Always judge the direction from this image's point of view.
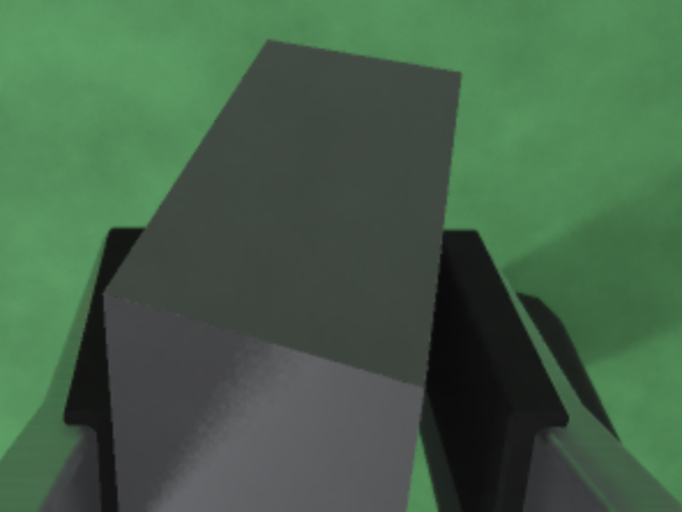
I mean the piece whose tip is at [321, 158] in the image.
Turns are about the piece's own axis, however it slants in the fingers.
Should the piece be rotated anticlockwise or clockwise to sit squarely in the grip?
anticlockwise
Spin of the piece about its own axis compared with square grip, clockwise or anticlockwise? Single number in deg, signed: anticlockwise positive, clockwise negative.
-19
